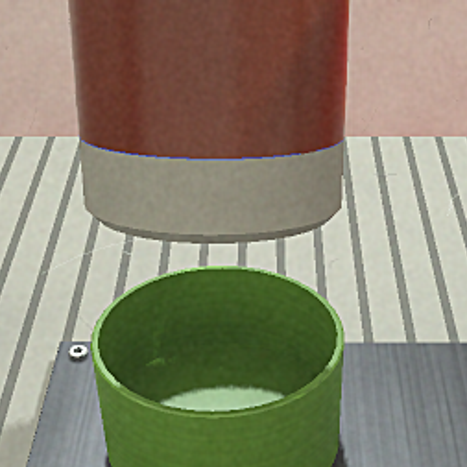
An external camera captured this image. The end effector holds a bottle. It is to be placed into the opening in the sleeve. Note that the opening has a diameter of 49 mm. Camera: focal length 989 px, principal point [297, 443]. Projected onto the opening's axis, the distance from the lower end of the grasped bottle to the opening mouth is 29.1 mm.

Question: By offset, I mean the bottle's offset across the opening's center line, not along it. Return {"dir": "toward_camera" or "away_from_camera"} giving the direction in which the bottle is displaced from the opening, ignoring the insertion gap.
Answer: {"dir": "toward_camera"}

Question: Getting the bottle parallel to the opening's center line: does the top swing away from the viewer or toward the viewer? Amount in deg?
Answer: toward, 16°

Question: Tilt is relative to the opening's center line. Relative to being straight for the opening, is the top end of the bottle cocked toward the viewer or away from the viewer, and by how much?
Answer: Away from the viewer, 16°

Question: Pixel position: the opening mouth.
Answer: [218, 333]

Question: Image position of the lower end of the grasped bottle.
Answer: [214, 212]

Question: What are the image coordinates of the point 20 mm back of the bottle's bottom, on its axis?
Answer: [212, 97]

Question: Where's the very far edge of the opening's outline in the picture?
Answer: [215, 268]

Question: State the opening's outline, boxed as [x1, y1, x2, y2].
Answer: [97, 268, 336, 410]

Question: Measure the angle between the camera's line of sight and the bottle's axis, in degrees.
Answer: 76°

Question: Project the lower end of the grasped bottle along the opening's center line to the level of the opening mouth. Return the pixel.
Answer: [220, 340]
